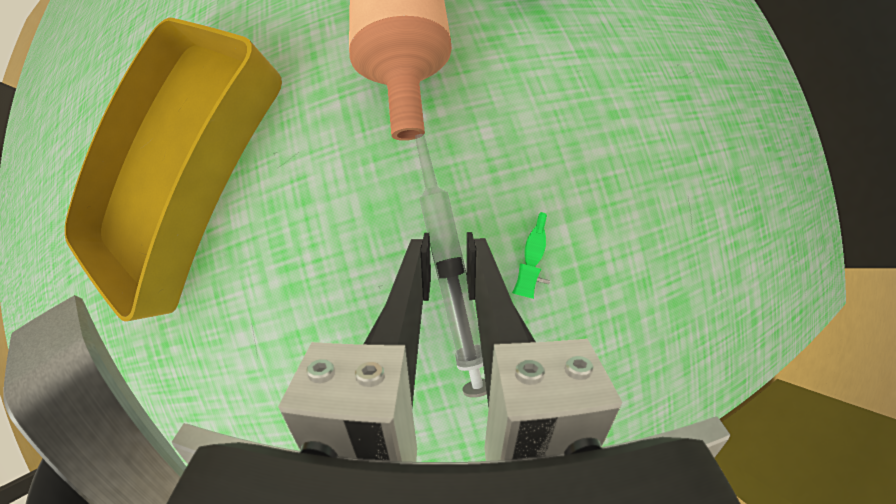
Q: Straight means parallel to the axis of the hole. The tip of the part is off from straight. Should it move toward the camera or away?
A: away
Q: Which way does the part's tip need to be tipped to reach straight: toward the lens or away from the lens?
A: Away from the lens, by 5°.
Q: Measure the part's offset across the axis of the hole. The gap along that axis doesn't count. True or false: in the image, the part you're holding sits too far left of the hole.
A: False
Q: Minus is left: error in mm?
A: 4.4 mm
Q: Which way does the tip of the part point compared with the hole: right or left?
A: Left
